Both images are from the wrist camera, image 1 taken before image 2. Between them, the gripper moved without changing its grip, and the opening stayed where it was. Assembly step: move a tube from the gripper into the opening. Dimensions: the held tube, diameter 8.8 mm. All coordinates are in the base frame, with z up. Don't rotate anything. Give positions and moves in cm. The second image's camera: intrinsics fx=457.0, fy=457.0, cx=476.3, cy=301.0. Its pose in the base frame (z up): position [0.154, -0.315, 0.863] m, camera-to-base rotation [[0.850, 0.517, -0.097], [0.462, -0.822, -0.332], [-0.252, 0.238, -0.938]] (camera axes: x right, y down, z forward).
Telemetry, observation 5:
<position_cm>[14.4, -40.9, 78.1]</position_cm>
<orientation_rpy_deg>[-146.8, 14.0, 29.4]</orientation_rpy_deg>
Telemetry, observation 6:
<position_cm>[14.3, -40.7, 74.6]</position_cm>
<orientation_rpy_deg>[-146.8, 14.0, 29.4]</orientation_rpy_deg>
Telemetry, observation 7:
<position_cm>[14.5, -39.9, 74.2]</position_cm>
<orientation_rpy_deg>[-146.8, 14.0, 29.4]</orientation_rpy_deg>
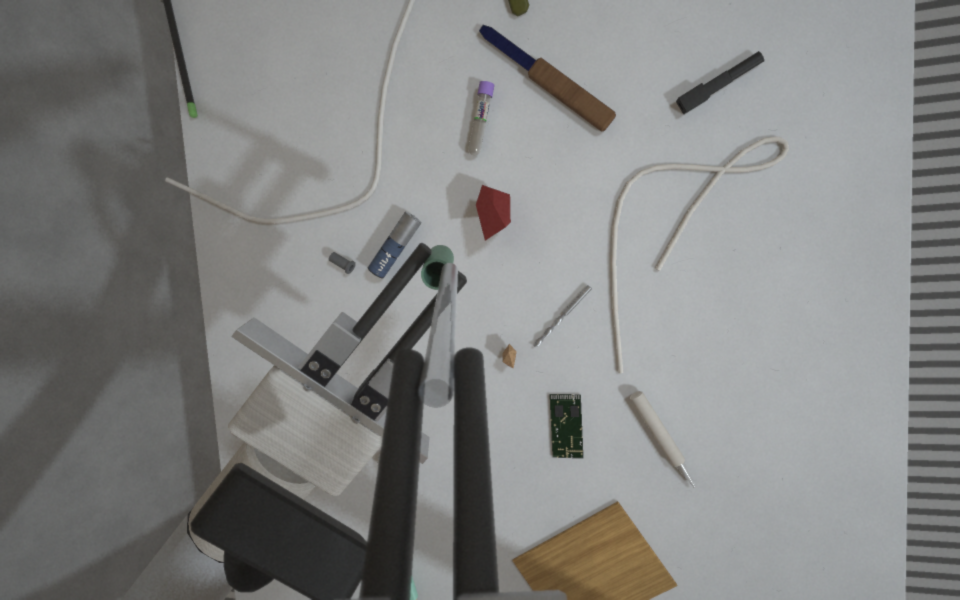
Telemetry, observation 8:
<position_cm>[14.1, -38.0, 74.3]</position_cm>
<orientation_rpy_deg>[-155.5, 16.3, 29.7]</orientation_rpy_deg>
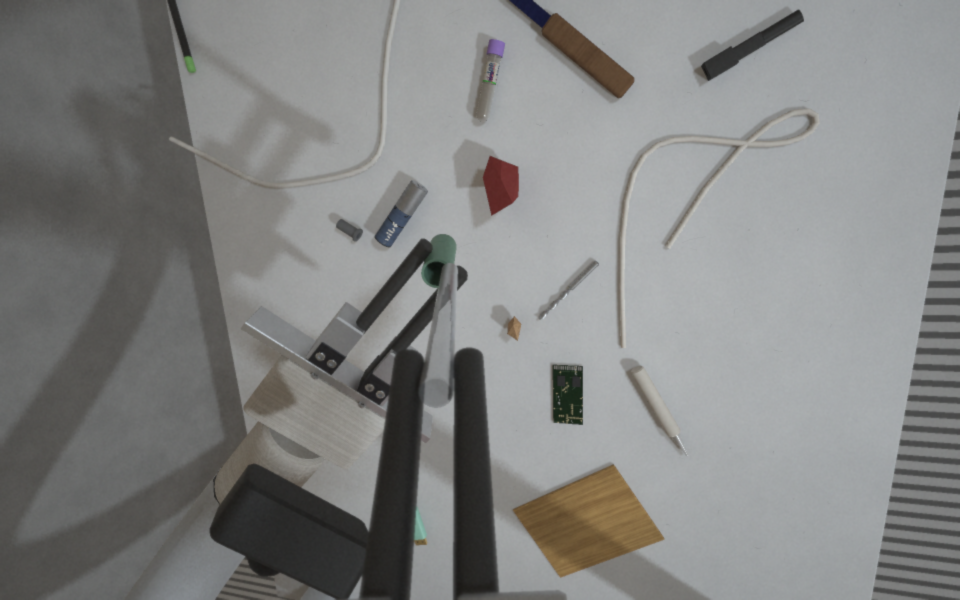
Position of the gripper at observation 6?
[14.3, -40.7, 74.6]
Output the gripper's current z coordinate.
74.3 cm
